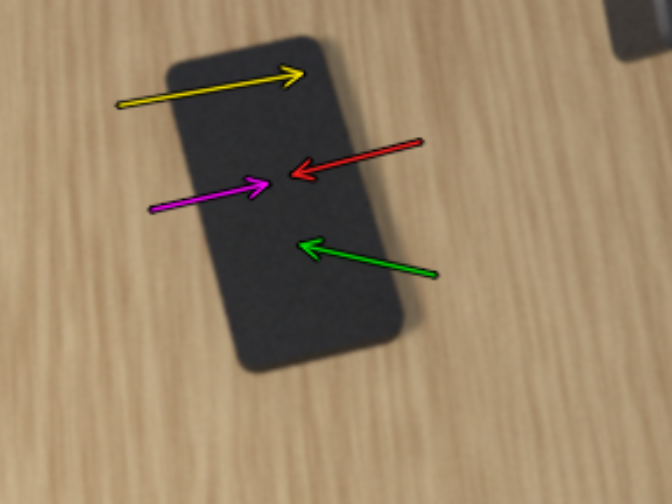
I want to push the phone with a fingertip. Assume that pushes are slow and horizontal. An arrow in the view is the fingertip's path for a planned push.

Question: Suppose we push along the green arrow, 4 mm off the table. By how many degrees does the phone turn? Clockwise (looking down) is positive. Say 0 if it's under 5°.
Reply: 21
